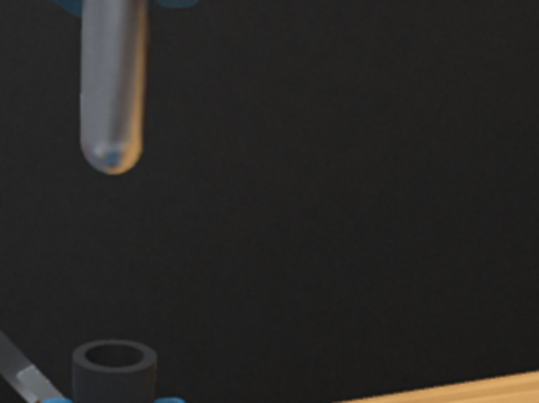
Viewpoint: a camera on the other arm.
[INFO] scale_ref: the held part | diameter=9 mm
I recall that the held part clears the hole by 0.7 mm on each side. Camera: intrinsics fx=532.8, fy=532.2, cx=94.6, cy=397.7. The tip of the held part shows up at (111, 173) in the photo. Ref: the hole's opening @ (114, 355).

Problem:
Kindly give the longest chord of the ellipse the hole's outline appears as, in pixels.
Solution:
60
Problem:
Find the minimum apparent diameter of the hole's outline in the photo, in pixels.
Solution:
24
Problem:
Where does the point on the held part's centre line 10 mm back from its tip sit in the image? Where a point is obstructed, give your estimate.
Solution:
(114, 93)
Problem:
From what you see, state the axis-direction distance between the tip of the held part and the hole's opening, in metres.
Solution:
0.0291
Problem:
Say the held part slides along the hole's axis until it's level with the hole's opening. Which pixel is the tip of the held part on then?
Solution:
(108, 361)
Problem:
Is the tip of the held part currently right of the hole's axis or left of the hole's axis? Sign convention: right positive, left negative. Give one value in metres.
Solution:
-0.0010
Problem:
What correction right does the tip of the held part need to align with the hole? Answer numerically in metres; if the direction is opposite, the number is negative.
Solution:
0.0010
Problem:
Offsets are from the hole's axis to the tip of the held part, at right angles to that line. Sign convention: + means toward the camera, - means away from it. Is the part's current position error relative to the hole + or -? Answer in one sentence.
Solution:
The error is +.
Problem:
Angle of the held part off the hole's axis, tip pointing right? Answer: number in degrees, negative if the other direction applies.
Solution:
-1
